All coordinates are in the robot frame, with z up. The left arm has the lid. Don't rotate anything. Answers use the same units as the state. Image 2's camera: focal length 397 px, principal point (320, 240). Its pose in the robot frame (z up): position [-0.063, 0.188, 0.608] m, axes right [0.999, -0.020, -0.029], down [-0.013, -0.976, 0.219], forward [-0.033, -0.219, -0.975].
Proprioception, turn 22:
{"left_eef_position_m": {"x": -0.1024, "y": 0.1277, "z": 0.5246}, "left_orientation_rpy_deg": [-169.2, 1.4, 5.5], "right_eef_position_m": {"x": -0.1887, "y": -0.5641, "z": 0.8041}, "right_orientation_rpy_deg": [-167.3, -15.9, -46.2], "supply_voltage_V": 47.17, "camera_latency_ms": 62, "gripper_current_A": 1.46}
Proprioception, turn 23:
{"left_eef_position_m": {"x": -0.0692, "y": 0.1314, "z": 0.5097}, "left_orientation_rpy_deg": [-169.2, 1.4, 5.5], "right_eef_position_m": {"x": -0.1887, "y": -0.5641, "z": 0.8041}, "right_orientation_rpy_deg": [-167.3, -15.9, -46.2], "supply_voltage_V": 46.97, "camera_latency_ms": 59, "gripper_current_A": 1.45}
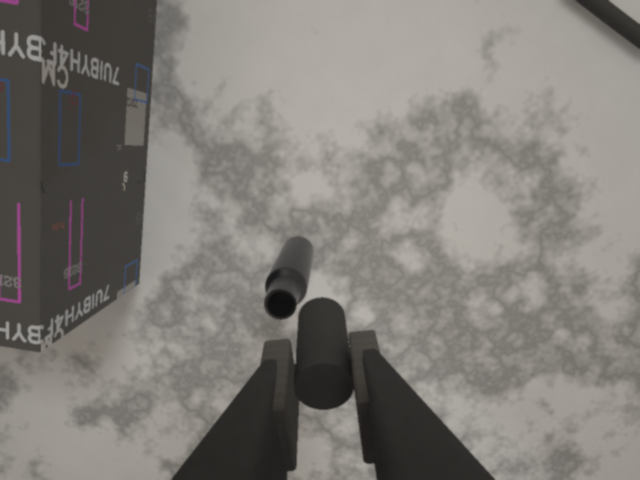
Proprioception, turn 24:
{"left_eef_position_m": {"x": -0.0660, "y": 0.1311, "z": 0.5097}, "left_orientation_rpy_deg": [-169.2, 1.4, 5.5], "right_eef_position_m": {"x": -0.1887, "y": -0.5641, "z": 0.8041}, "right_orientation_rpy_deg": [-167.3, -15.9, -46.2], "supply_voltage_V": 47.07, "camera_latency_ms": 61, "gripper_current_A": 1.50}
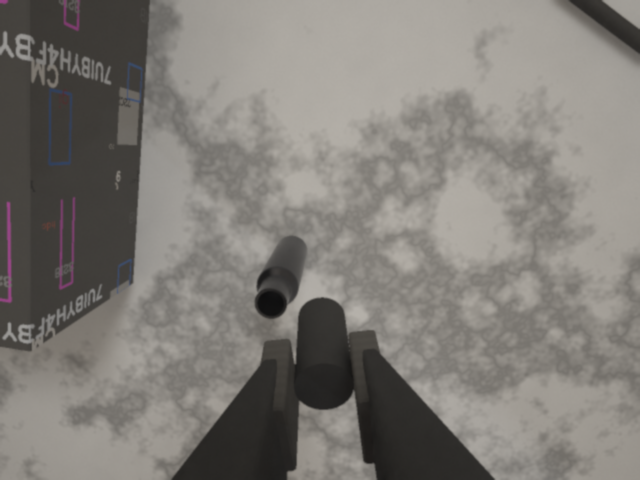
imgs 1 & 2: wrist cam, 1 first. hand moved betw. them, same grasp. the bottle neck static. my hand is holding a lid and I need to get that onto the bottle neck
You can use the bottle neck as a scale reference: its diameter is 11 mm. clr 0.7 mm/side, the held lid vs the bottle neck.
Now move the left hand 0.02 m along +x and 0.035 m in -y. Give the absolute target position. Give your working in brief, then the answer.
Now at {"x": -0.0660, "y": 0.1311, "z": 0.5097}
Move by {"x": 0.0200, "y": -0.0350, "z": 0.0000}
x: -0.0660 + 0.0200 = -0.0460
y: 0.1311 - 0.0350 = 0.0961
z: 0.5097 + 0.0000 = 0.5097
So: {"x": -0.0460, "y": 0.0961, "z": 0.5097}
